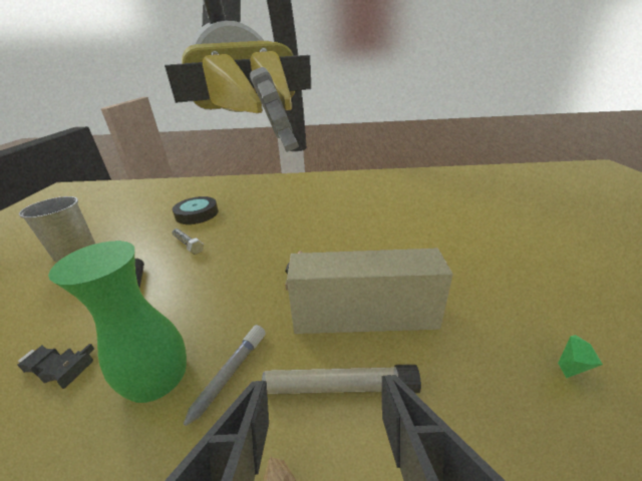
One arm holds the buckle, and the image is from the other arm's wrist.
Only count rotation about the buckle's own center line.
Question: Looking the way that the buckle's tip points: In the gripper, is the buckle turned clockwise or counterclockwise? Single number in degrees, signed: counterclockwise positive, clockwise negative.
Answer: -17
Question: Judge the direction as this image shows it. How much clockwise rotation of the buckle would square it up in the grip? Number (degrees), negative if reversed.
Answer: 17
